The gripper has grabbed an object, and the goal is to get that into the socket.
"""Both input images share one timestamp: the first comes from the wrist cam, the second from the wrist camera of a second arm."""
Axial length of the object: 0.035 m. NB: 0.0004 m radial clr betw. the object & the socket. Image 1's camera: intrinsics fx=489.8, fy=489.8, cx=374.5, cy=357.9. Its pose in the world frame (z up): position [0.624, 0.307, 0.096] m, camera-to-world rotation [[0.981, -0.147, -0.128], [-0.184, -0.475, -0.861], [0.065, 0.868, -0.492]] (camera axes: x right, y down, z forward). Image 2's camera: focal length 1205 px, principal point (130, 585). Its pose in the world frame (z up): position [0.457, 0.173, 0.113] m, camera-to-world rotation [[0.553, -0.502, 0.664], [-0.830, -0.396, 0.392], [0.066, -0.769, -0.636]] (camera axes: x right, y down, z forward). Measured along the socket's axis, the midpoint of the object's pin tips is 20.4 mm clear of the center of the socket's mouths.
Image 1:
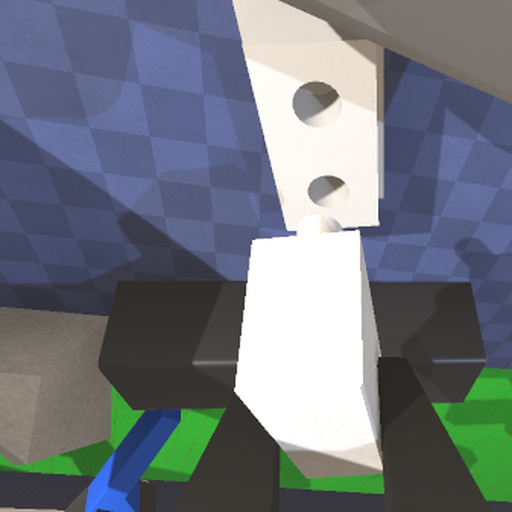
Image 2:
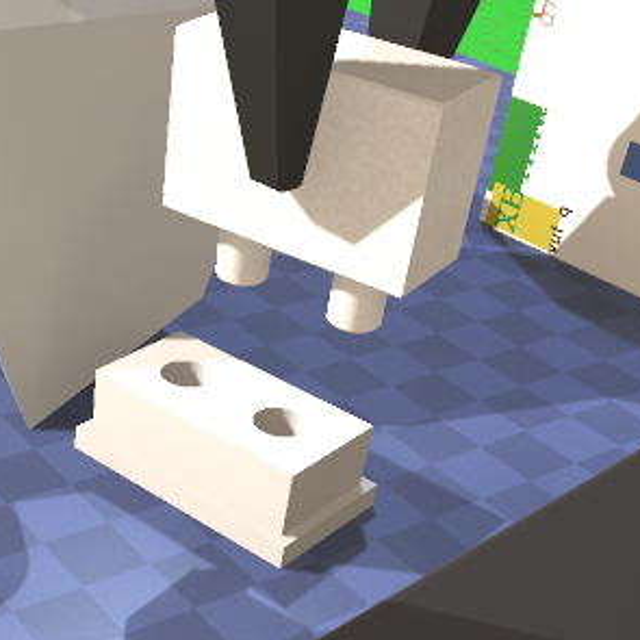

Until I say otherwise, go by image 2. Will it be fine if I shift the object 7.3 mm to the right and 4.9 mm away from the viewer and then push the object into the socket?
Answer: Not yet. That move goes the wrong way. Swing the object's back end 2.0 degrees away from the viewer, pivoting on its leading end. Turn it 4.4 degrees clockwise, as seen from its back end. Move the object 7.3 mm to the left and 4.9 mm away from the viewer. Then slide it straight in.
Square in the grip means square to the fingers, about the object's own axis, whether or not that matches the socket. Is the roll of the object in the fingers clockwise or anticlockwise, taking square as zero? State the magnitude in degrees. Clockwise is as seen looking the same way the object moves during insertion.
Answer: Anticlockwise, 9.5 degrees
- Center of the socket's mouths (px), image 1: (323, 152)
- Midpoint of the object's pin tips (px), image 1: (330, 265)
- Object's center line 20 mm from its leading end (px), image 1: (328, 359)
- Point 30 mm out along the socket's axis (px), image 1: (325, 275)
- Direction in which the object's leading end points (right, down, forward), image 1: [-0.03, -0.88, 0.48]
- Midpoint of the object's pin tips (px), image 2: (295, 298)
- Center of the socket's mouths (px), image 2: (231, 397)
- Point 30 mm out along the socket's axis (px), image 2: (257, 214)
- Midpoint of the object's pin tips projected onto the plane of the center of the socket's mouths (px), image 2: (275, 419)
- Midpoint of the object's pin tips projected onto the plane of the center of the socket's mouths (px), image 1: (328, 189)
